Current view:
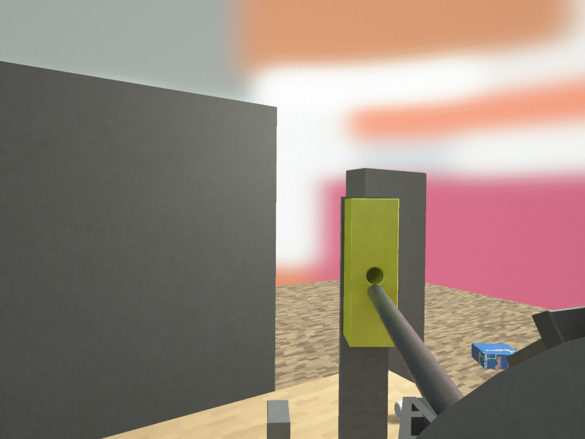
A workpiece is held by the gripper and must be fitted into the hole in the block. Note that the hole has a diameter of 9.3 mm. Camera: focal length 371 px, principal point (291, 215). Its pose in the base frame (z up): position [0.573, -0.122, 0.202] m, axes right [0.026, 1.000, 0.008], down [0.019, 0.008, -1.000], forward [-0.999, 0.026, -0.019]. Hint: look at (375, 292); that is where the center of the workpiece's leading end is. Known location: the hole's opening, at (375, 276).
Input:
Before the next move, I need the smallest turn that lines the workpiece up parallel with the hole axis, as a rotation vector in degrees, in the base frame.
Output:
[0, -1, 6]

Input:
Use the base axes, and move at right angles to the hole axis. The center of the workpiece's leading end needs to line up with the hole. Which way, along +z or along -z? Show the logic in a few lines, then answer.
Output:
Move right ≈ 0.0 mm, along [0.00, 1.00, 0.01]
Move toward the bottom of the picture ≈ -8.7 mm, along [0.00, 0.01, -1.00]
z: 0.0 × 0.01 + -8.7 × -1.0 = 8.7 mm
Answer: +z

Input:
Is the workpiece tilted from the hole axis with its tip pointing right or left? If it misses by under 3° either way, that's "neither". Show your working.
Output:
Tip at (375, 292)
50 mm back along its center line: (394, 322)
If it were straight, that would be at (406, 320)
The difference has a component of 11.9 px left
At about 2.44 px/mm, that's 11.9 / 2.44 = 4.9 mm
Its back end leans asin(4.9 / 50) = 6° that way, so its tip points right
Answer: right

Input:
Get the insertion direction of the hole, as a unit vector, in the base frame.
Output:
[-1.00, 0.00, 0.00]

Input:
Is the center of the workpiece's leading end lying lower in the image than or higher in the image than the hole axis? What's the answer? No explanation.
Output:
lower

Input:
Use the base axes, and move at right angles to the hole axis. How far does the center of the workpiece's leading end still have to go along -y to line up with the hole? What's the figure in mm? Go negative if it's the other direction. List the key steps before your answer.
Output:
Move right ≈ 0.0 mm, along [0.00, 1.00, 0.01]
Move toward the bottom of the picture ≈ -8.7 mm, along [0.00, 0.01, -1.00]
y: 0.0 × 1.0 + -8.7 × 0.01 = -0.1 mm
Answer: 0.1

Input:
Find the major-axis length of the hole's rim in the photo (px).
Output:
17

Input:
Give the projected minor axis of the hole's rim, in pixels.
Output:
17

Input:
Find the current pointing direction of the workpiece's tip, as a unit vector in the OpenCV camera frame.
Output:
[0.07, -0.03, 1.00]

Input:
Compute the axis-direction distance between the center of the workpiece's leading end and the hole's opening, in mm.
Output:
0.6

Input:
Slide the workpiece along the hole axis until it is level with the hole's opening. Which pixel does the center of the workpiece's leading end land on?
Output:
(375, 292)
